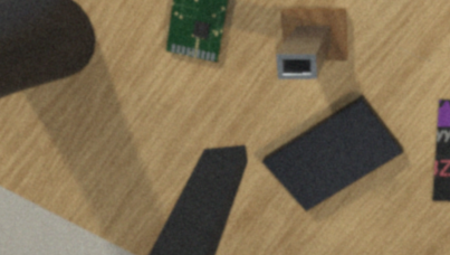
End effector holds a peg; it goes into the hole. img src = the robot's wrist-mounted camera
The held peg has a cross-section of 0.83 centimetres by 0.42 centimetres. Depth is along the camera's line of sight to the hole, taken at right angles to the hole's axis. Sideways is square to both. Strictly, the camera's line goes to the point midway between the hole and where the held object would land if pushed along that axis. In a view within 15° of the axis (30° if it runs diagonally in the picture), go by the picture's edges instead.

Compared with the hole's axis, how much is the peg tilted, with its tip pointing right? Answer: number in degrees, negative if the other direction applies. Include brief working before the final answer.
Tip at [226, 155]
20 mm back along its center line: [200, 214]
If it were straight, that would be at [187, 215]
The difference has a component of 10.9 px right
At about 5.88 px/mm, that's 10.9 / 5.88 = 1.9 mm
Its rear end leans asin(1.9 / 20) = 5° that way, so its tip points left
Answer: -5
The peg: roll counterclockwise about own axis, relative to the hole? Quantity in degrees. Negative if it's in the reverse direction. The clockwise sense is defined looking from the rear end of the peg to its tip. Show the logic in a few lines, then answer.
Across its tip, its midline runs from [205, 157] to [246, 153]
Matched to the hole, that would run from [205, 156] to [247, 153]
So it's rolled about 2° counterclockwise
Answer: 2
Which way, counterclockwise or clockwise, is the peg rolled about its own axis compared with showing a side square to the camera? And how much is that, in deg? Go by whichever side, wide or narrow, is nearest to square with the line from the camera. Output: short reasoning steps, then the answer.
Across its tip, its midline runs from [205, 157] to [246, 153]
Square to the camera, that would run from [206, 149] to [245, 161]
So it's rolled about 27° counterclockwise
Answer: 27 deg counterclockwise
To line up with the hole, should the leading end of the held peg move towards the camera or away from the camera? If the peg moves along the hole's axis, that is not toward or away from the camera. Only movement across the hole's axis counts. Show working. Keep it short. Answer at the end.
Tip at [226, 155], hole at [296, 66]
Gap along the axis ≈ 71.4 mm
Pushed straight in, it lands at [296, 46]
Its miss has a component of 17.8 px towards the camera
Scale that way ≈ 2.66 px/mm
Offset = 17.8 / 2.66 = 6.7 mm
Answer: away
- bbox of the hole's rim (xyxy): [282, 59, 310, 73]
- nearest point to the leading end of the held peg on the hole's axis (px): [228, 186]
